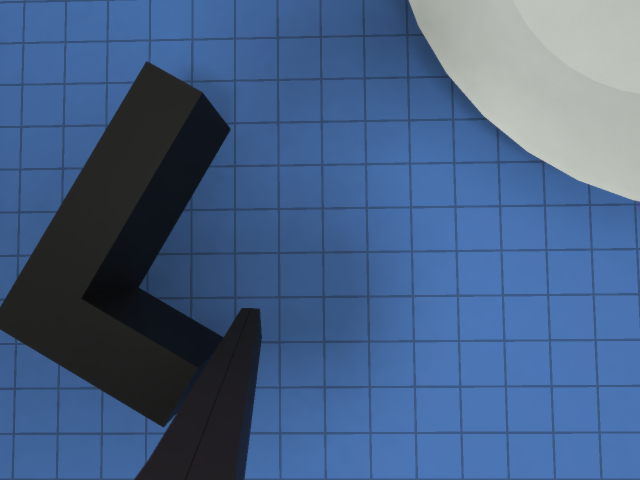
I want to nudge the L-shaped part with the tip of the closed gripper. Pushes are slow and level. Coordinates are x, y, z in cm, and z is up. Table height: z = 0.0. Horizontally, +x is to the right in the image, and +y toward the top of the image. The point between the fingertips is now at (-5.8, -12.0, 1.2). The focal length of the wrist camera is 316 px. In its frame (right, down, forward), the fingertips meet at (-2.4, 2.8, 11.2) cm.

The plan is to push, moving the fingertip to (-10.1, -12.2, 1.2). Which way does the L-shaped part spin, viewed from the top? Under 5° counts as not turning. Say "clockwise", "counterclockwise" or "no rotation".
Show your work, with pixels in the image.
The push goes from (253, 320) to (131, 326).
In the image, it goes mostly left.
The center of mass is at (134, 253). Projected to the push's height, it's at (139, 253).
The push's line passes below the center of mass.
Pushing left, below the center of mass, turns it clockwise.
Answer: clockwise
